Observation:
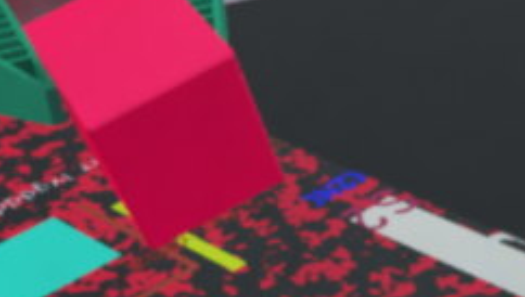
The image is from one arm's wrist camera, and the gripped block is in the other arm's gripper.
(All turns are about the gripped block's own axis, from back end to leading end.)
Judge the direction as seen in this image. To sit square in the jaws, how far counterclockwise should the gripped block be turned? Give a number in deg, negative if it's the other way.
-15

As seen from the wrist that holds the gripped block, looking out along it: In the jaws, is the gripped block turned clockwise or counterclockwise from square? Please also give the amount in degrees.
clockwise, 15°

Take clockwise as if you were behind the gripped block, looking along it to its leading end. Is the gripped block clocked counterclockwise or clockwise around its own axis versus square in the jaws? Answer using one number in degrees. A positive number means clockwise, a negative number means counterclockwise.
+15

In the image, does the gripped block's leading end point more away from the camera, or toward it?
toward
